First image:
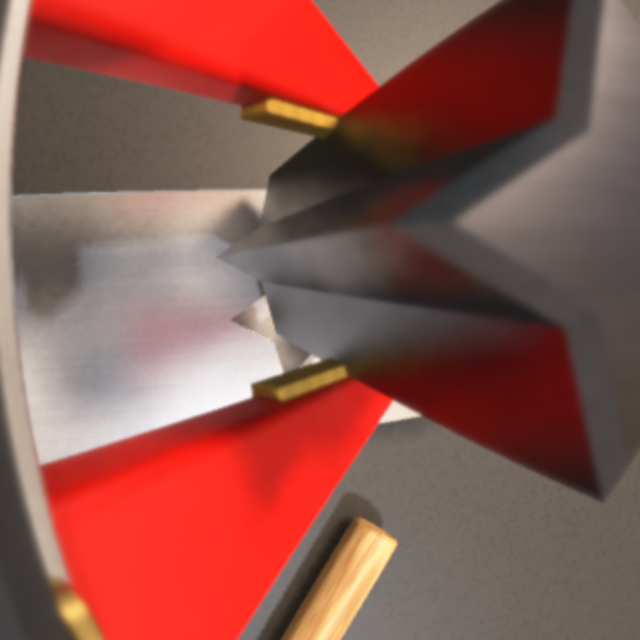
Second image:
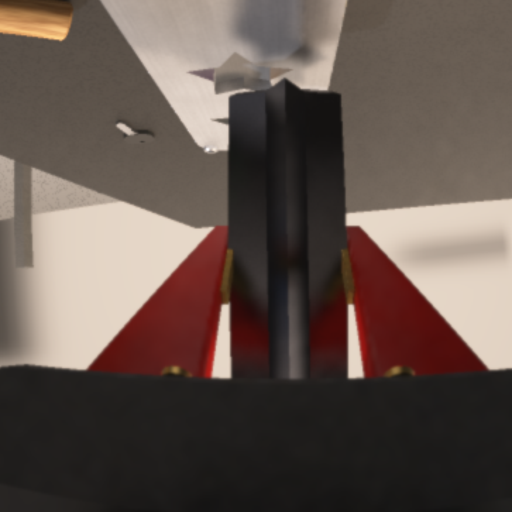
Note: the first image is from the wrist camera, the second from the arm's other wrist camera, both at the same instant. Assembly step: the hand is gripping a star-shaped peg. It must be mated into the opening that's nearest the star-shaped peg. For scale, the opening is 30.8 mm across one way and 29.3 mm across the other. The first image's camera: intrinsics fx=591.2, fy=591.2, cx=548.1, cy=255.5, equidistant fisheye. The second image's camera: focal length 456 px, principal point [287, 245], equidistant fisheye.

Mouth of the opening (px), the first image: [304, 314]
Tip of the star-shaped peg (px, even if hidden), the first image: [294, 253]
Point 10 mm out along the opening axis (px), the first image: [316, 319]
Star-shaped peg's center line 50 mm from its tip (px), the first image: [382, 245]
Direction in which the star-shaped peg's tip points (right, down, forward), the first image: [-0.60, 0.02, 0.80]
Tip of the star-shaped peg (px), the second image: [284, 97]
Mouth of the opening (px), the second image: [240, 77]
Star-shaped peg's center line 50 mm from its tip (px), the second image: [288, 278]
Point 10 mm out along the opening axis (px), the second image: [239, 108]
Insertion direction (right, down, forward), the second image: [0.00, -1.00, 0.07]
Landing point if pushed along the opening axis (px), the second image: [285, 71]
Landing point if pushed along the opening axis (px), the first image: [286, 253]

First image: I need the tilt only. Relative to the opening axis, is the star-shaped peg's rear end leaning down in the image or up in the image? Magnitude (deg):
Up, 1°

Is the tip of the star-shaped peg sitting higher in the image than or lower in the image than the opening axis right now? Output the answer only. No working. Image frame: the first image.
Higher

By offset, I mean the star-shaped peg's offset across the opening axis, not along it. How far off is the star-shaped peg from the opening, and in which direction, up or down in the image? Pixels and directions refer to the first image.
12.8 mm up

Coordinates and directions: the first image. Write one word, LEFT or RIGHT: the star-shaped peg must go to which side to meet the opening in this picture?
RIGHT

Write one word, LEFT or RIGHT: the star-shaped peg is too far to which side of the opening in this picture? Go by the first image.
LEFT
